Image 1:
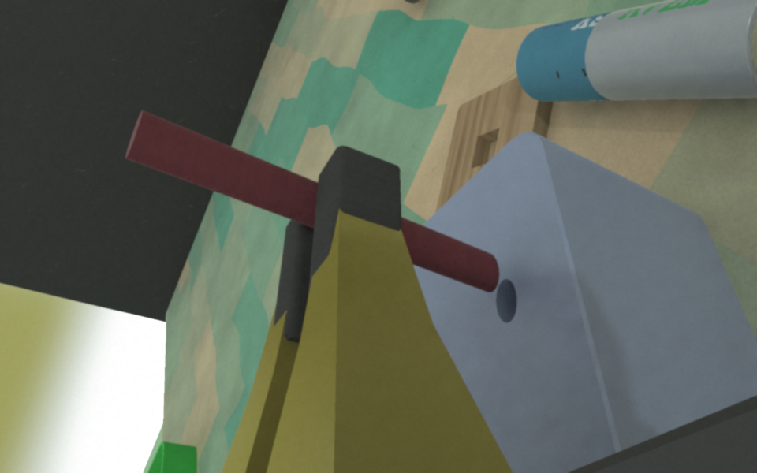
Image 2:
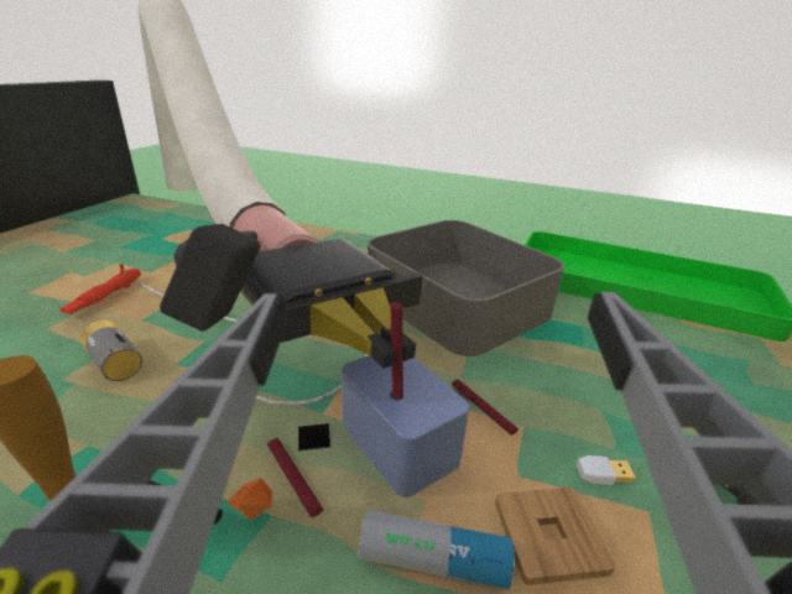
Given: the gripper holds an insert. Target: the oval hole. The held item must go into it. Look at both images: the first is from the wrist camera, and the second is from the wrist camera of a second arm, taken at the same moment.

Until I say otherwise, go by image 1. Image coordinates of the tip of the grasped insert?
[488, 272]
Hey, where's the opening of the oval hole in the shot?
[506, 300]
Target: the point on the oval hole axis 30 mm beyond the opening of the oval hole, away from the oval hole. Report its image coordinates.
[347, 247]
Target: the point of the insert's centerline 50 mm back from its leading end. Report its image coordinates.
[198, 158]
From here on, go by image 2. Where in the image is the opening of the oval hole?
[394, 396]
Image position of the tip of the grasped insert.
[397, 395]
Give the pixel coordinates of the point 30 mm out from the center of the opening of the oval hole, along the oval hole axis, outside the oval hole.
[397, 352]
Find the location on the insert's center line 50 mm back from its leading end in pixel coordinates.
[396, 319]
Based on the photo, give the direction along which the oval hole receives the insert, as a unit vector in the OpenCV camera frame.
[-0.04, 0.87, 0.48]
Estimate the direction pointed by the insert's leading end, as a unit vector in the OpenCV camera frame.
[0.02, 0.86, 0.50]
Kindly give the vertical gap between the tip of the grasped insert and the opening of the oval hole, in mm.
3.8 mm
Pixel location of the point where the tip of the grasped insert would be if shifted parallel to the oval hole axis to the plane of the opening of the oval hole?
[397, 400]
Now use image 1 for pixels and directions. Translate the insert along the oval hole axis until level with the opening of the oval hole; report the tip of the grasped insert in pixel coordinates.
[506, 278]
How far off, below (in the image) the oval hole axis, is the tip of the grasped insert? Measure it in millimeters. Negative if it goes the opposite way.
-3.5
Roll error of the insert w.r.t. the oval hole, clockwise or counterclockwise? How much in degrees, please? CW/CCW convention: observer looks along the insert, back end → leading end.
counterclockwise, 5 degrees
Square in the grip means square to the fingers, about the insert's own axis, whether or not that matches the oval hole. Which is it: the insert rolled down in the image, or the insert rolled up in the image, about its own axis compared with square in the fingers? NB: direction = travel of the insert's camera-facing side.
up
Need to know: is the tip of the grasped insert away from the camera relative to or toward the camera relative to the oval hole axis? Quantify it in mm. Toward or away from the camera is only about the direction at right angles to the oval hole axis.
away, 1.9 mm
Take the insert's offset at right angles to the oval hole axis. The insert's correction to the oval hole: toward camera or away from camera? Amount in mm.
Toward camera, 1.9 mm.
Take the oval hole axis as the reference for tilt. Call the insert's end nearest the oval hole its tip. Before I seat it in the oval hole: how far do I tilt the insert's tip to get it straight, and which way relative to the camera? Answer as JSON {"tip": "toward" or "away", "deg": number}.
{"tip": "toward", "deg": 3}
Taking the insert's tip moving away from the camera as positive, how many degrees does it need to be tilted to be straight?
-3°
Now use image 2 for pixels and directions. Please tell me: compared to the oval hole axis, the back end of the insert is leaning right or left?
left
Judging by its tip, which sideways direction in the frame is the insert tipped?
Right
